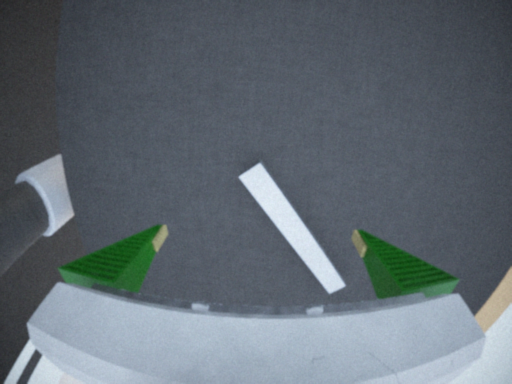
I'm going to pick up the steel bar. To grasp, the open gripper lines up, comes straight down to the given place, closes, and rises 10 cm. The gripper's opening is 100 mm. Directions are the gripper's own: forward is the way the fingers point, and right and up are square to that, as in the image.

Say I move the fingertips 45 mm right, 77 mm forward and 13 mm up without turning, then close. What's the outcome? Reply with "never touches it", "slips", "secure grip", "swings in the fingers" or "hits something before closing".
hits something before closing

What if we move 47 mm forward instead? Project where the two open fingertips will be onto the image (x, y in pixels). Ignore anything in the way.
[190, 192] and [330, 196]

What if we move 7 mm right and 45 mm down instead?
[190, 286] and [344, 289]
